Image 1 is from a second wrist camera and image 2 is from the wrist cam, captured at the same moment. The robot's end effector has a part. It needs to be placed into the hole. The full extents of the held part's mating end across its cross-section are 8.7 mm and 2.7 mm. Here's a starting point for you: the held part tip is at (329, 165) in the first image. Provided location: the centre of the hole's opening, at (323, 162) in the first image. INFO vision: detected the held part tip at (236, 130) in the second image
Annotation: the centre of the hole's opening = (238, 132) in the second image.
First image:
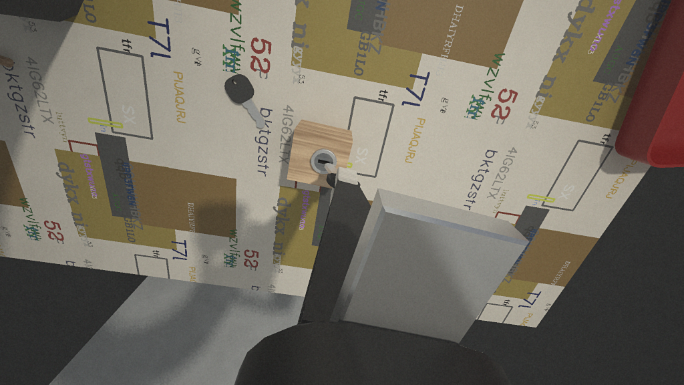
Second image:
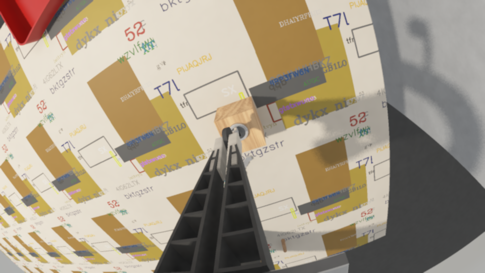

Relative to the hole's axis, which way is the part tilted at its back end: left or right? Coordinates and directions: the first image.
Right

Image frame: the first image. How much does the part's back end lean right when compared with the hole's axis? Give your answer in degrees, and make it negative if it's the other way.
18

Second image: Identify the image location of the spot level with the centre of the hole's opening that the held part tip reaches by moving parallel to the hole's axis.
(237, 129)

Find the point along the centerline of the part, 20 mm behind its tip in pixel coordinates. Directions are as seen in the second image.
(232, 135)

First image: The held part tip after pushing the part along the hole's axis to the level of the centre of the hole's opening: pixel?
(329, 163)

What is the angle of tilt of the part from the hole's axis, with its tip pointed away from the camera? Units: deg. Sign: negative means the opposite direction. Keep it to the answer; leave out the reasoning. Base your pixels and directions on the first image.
4

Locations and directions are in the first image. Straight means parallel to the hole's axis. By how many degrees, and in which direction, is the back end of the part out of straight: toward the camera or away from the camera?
4°, toward the camera

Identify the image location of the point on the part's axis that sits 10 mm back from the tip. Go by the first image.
(332, 169)

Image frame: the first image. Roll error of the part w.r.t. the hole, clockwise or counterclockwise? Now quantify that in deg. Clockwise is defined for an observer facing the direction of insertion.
Clockwise, 2°

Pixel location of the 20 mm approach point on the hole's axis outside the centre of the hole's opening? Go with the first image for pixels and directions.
(321, 171)

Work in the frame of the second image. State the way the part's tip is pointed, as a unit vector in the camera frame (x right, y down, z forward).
[0.16, -0.24, 0.96]

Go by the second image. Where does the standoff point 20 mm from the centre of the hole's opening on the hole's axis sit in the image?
(238, 143)

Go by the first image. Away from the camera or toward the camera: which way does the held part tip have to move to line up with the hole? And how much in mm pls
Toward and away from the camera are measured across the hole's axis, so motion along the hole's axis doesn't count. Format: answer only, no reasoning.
0 mm

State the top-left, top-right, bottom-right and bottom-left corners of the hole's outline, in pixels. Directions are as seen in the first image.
(318, 159), (329, 161), (328, 165), (317, 162)
